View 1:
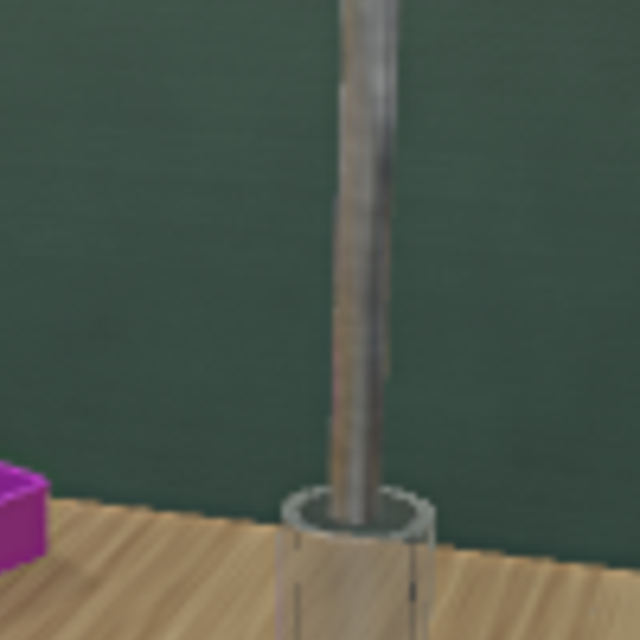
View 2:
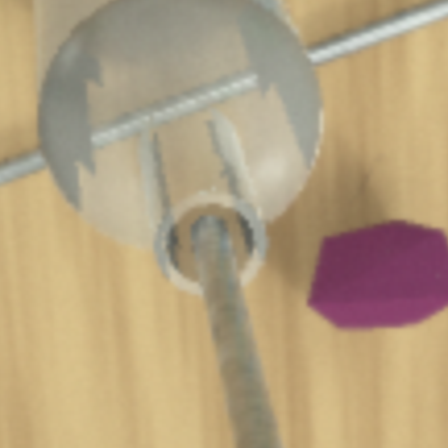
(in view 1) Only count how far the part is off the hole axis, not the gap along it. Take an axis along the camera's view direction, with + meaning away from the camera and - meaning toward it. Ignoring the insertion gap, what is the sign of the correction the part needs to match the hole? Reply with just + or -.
+
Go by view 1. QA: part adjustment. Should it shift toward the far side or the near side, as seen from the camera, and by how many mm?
Far side, 1.6 mm
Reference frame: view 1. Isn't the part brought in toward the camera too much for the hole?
Yes
